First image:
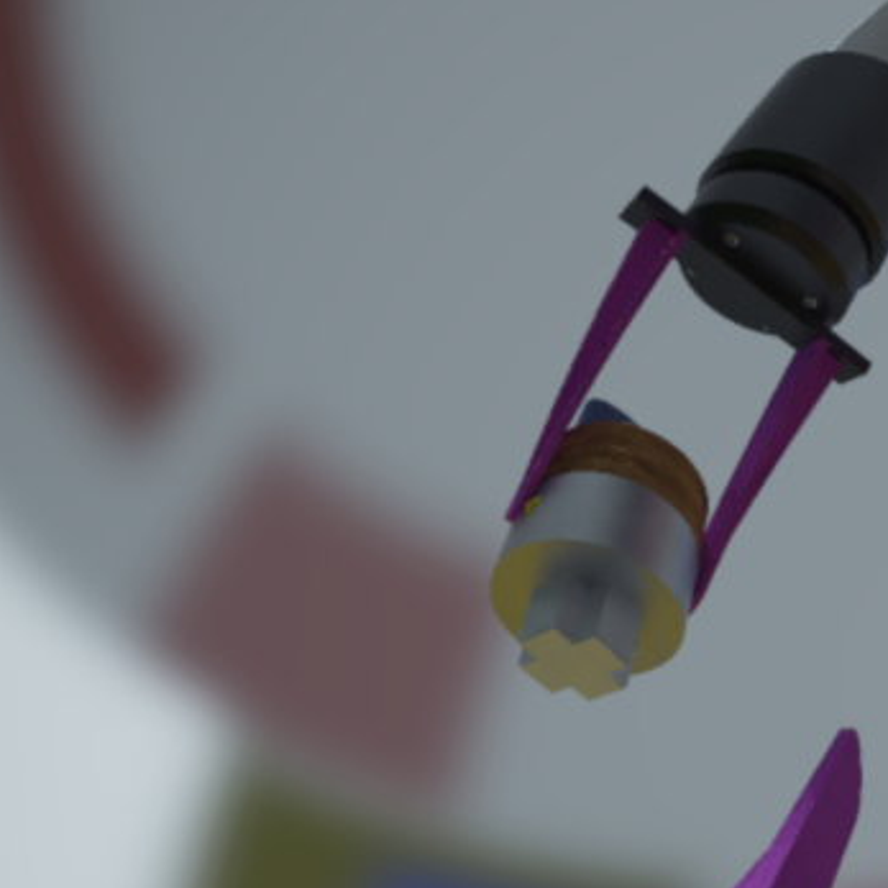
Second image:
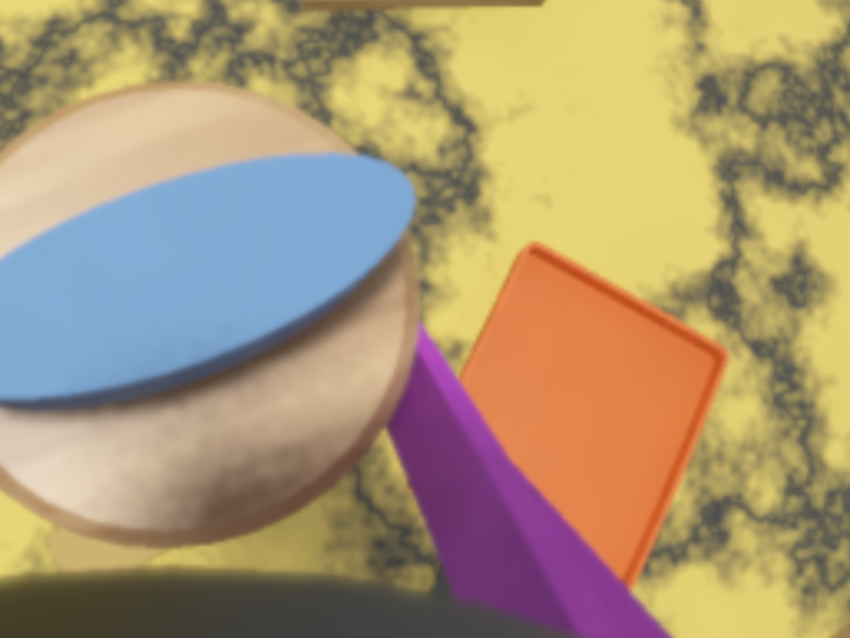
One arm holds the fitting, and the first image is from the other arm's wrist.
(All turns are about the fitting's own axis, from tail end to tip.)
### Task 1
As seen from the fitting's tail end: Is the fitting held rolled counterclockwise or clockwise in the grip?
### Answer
Counterclockwise

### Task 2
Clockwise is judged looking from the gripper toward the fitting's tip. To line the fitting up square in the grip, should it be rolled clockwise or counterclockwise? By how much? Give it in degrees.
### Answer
Clockwise, 20°

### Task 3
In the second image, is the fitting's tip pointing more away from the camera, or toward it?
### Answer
Away

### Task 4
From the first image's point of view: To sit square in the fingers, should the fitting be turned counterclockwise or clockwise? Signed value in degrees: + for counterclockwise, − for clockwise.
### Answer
20
